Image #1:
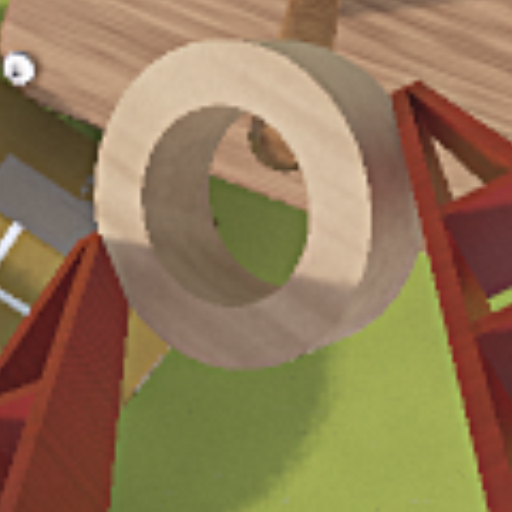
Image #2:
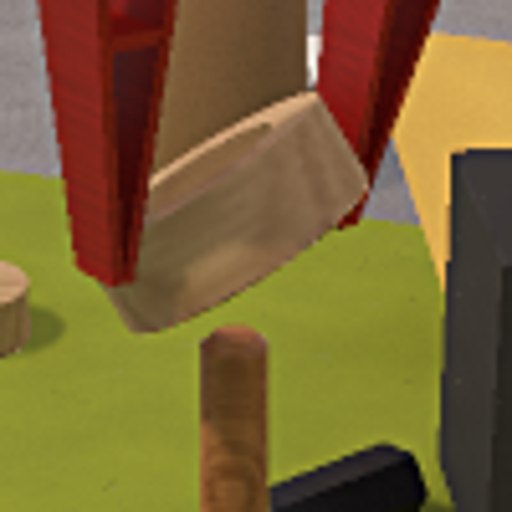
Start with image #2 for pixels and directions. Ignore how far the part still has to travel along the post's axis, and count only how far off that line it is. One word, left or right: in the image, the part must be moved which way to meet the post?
left
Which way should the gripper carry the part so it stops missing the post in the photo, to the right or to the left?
It should carry it to the left.
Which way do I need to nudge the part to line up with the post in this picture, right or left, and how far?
Left, 1.5 mm
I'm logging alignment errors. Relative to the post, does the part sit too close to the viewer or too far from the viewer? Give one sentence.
It sits too close to the viewer.
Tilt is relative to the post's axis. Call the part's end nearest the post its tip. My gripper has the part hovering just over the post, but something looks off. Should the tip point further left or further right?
Further left.
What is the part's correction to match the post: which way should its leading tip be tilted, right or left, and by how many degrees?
Left, 32 degrees
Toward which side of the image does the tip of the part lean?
Right
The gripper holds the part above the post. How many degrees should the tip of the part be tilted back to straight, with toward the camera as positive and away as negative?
-7°
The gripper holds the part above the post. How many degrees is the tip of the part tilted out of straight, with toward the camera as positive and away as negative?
+7°
